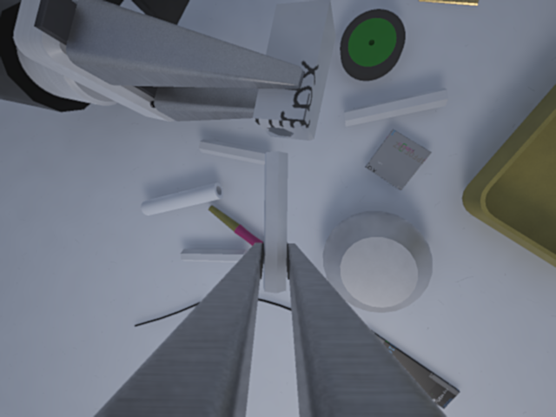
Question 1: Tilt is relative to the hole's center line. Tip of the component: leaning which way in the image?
Left
